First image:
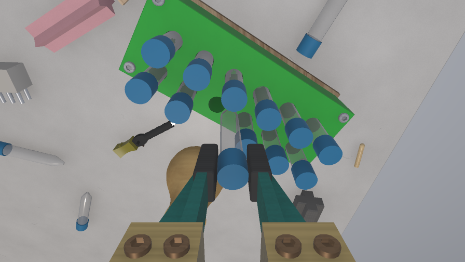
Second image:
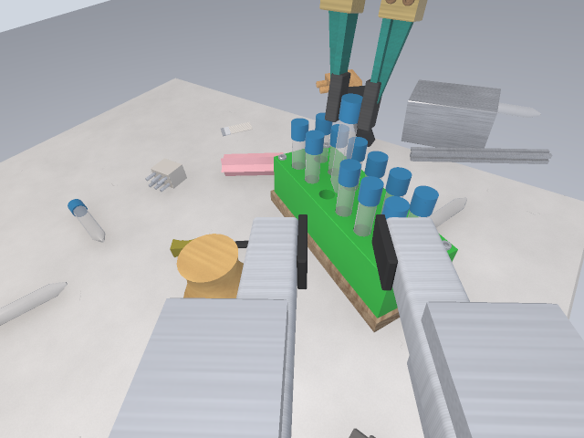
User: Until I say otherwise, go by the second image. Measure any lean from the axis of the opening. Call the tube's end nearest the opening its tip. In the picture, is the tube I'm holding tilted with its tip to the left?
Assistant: Yes
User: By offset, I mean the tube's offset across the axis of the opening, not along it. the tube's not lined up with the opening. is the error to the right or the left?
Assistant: to the right
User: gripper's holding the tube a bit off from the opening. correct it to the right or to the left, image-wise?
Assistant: to the left
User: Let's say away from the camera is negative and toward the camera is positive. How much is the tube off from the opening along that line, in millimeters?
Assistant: +4.4 mm
